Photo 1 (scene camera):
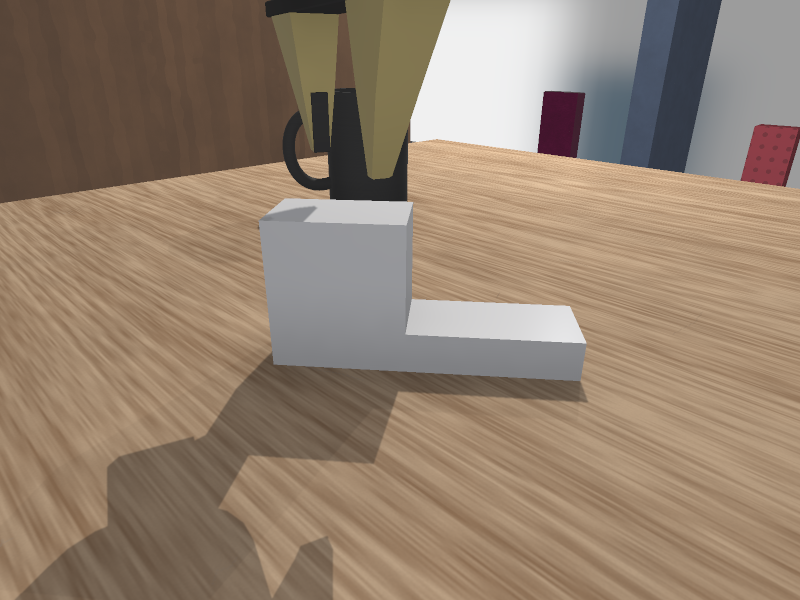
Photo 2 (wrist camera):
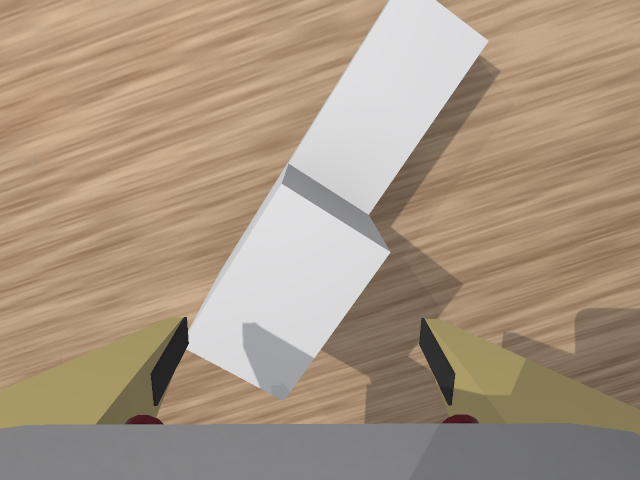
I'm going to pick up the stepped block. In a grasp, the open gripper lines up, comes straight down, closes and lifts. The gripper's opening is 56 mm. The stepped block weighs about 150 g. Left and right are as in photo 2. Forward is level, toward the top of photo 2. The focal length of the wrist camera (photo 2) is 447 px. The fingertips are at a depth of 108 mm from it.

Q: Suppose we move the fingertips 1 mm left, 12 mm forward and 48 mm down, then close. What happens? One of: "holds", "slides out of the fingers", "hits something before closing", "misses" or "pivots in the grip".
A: holds

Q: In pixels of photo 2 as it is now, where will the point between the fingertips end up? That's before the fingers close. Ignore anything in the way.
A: (303, 231)

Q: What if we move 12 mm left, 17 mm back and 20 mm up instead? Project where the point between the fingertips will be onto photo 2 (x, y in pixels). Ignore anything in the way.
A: (248, 452)
